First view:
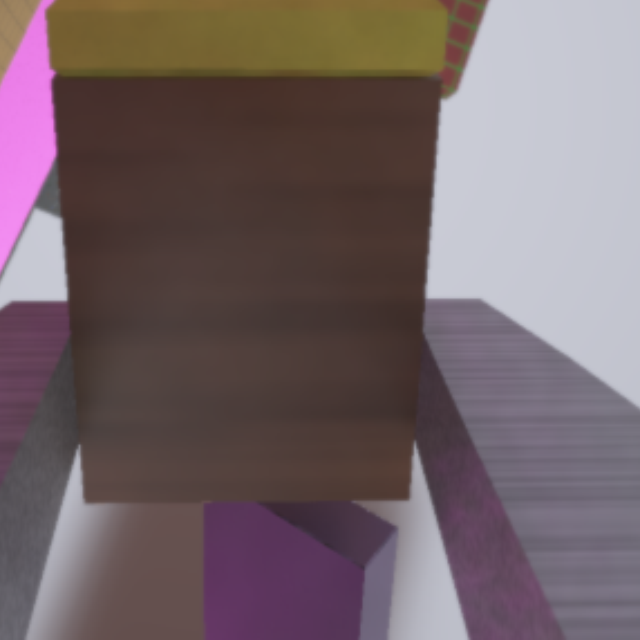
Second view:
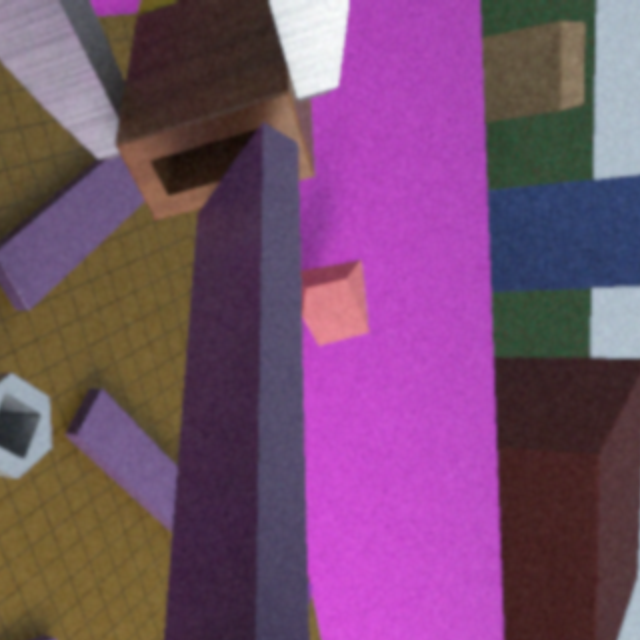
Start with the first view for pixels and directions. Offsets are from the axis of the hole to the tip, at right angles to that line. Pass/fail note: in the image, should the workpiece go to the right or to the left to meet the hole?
To the left
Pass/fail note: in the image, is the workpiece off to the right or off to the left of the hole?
Off to the right
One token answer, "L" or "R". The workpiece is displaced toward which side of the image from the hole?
R
